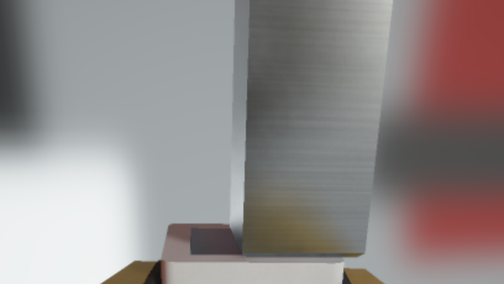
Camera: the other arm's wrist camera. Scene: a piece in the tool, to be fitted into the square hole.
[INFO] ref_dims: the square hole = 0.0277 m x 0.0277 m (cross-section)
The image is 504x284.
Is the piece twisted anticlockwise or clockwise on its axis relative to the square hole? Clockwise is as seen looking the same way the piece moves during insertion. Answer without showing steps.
Anticlockwise
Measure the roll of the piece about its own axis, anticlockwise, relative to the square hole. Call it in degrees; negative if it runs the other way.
+2
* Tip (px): (291, 243)
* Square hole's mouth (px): (247, 240)
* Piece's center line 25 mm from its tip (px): (298, 135)
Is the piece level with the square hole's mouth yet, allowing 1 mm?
Yes
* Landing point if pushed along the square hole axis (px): (291, 244)
